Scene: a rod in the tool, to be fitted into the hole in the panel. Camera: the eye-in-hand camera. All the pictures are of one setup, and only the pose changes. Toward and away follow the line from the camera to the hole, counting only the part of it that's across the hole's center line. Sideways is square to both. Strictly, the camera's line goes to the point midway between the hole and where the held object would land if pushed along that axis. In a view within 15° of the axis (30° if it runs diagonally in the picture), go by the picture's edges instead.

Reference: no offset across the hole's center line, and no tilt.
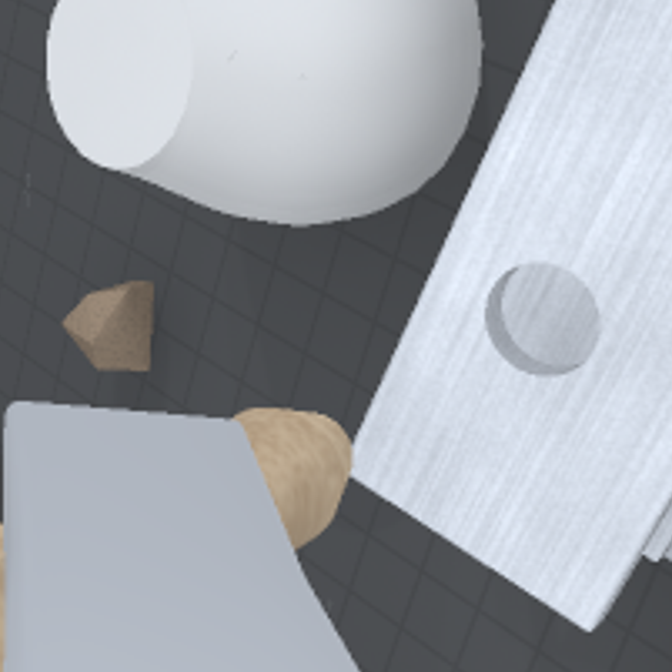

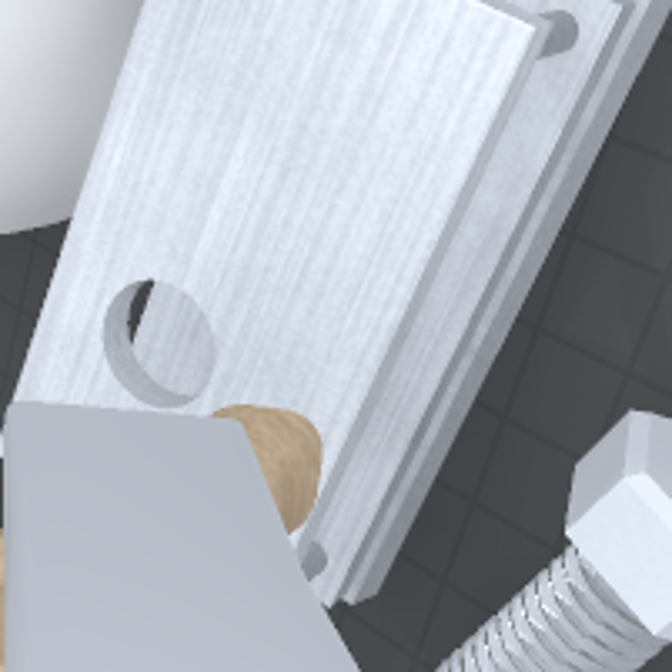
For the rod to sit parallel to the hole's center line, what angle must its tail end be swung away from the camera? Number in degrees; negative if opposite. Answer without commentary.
3
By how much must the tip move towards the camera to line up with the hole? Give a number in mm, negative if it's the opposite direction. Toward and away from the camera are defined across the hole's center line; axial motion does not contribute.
-16.3
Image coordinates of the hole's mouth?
(157, 344)
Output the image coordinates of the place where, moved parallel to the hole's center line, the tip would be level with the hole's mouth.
(330, 418)
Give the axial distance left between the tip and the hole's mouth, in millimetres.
11.0 mm

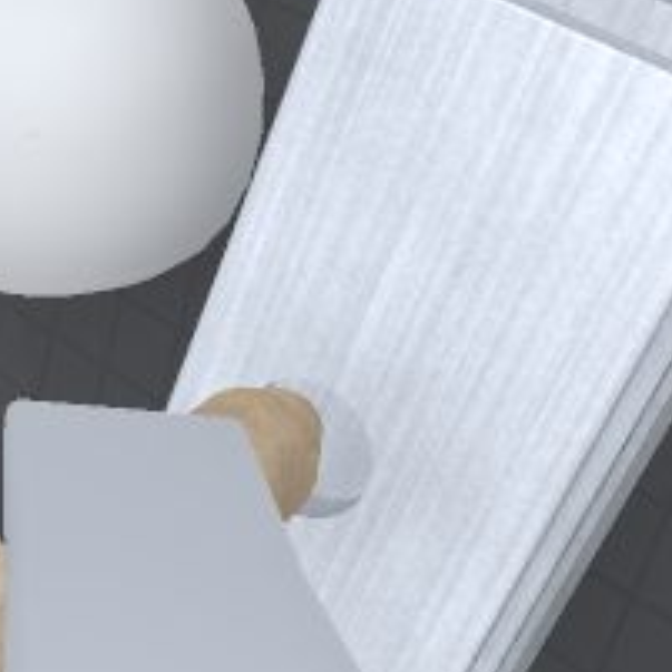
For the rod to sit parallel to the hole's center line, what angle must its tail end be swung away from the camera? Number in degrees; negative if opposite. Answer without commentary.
2
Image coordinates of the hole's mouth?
(303, 449)
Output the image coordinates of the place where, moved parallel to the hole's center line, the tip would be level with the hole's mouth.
(296, 417)
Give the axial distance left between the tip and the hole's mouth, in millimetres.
2.7 mm

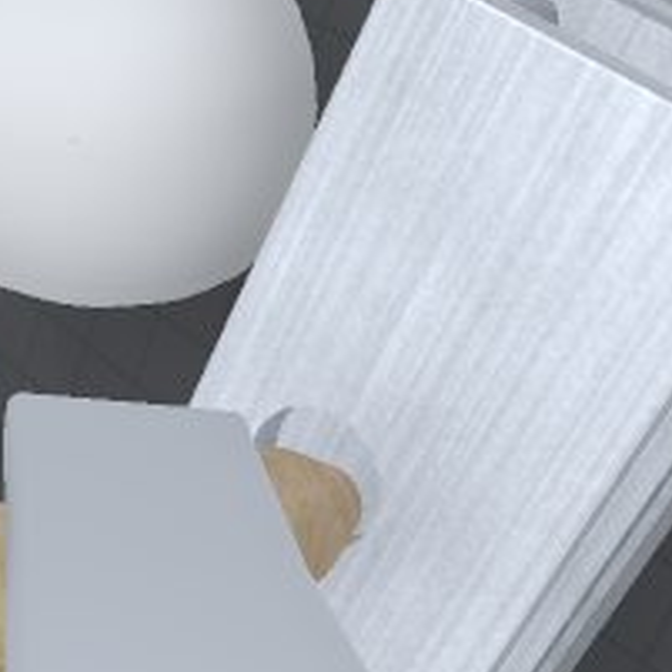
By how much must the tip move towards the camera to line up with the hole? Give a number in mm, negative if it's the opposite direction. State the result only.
-0.6
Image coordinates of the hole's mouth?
(312, 478)
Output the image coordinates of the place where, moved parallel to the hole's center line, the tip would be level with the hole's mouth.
(330, 500)
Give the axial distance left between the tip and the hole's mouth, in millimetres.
0.9 mm

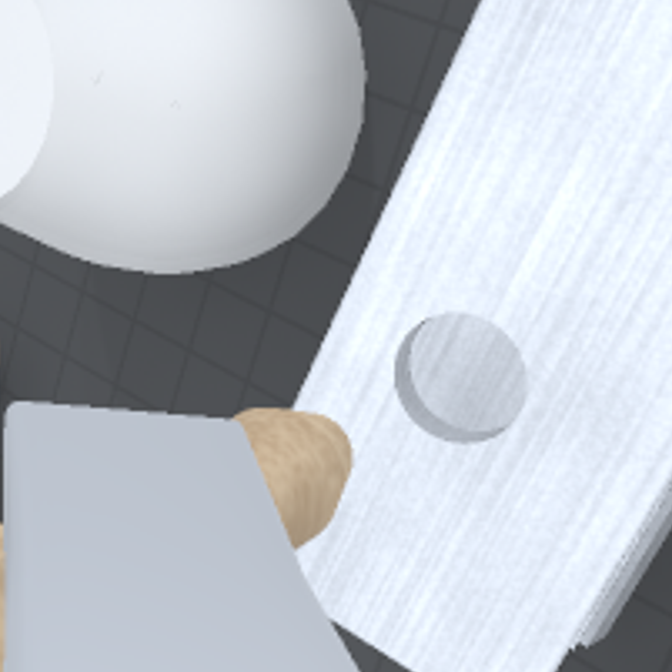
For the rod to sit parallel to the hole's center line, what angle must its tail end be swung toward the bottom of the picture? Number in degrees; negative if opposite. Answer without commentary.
-3
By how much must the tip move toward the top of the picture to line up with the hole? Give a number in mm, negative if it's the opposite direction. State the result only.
2.3
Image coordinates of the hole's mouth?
(458, 378)
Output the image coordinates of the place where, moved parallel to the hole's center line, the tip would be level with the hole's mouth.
(406, 389)
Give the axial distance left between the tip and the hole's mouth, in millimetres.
28.7 mm

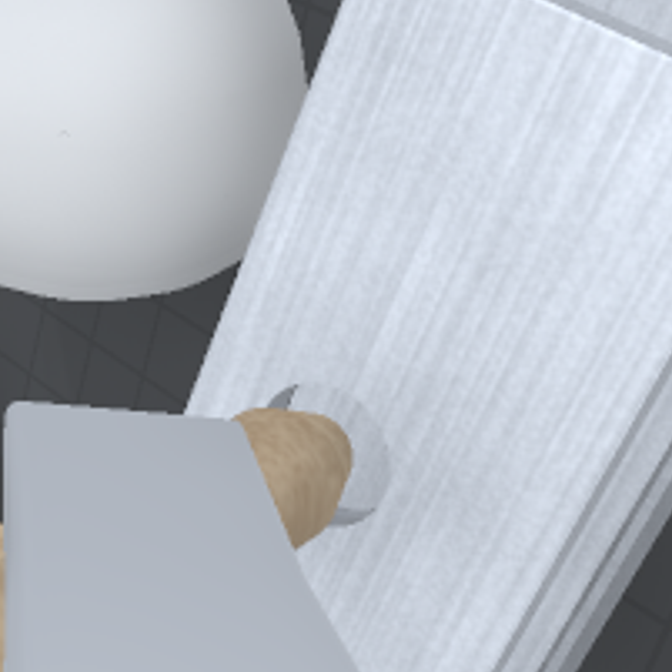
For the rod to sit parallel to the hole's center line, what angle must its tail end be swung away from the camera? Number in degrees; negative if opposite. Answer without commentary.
0
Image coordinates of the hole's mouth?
(321, 455)
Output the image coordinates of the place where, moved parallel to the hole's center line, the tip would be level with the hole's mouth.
(319, 450)
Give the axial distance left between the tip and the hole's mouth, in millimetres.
0.5 mm
